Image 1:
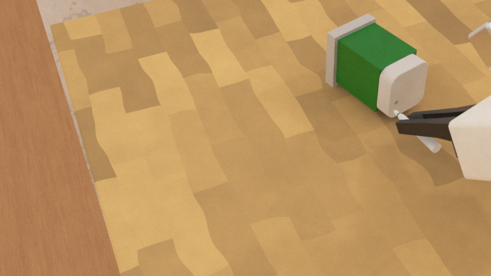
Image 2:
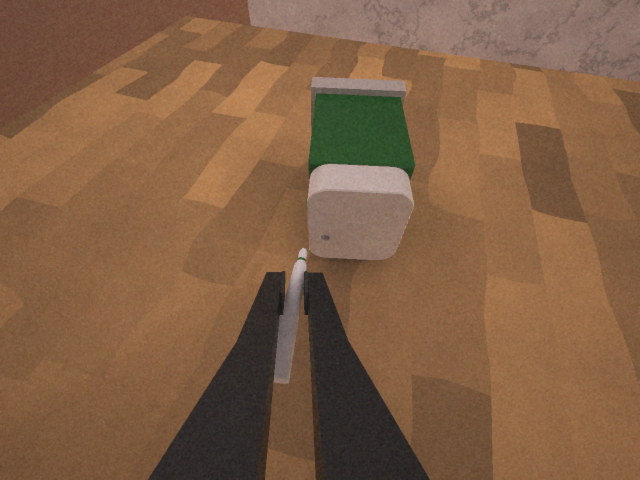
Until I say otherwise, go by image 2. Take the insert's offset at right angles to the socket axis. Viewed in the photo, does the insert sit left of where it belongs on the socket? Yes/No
Yes
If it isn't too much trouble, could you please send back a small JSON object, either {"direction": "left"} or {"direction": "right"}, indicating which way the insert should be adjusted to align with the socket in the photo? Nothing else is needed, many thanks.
{"direction": "right"}
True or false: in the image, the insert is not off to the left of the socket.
False
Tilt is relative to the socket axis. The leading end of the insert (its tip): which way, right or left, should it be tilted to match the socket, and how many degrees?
Left, 5°
